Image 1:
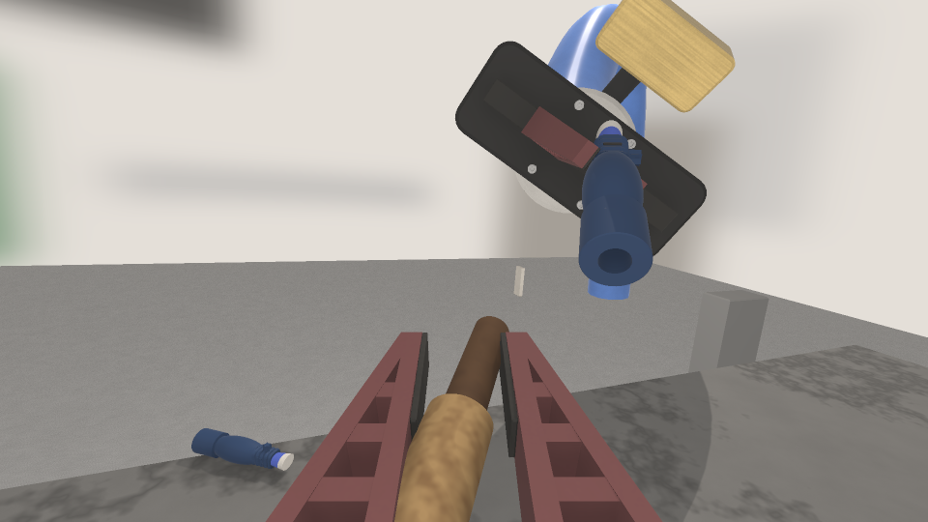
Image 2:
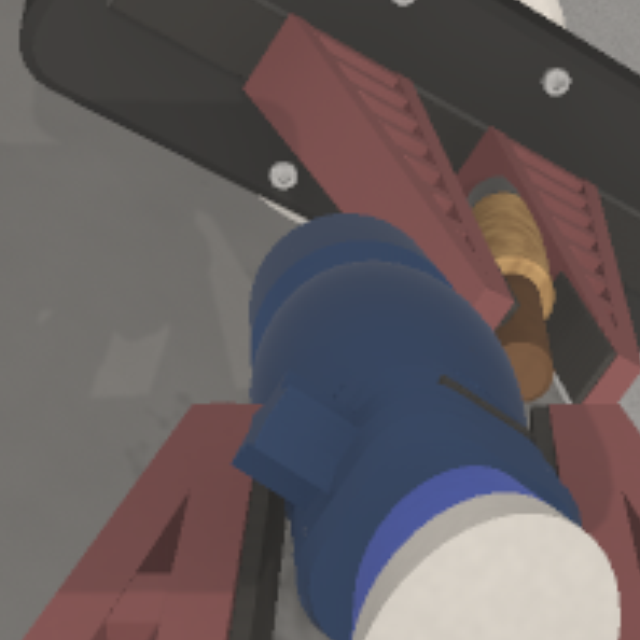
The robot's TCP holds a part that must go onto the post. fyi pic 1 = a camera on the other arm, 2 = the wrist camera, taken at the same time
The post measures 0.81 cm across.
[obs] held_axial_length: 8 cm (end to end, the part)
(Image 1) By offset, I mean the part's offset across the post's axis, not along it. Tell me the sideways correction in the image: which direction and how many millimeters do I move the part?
Left, 27 mm

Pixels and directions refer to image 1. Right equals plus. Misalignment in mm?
27 mm

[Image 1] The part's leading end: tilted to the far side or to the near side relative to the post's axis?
far side

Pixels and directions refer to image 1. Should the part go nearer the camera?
No

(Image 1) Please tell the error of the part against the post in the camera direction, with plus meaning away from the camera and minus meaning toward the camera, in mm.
-7 mm
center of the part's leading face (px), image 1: [614, 261]
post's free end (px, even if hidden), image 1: [492, 328]
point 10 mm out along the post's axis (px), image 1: [501, 305]
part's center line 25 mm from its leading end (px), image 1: [612, 210]
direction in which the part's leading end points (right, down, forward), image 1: [-0.24, 0.64, -0.74]
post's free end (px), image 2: [521, 376]
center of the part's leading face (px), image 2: [345, 307]
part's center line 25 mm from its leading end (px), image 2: [367, 366]
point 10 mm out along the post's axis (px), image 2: [525, 411]
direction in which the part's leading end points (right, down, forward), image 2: [-0.12, -0.07, 0.99]
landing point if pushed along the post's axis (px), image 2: [363, 217]
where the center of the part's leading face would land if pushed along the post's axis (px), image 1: [620, 324]
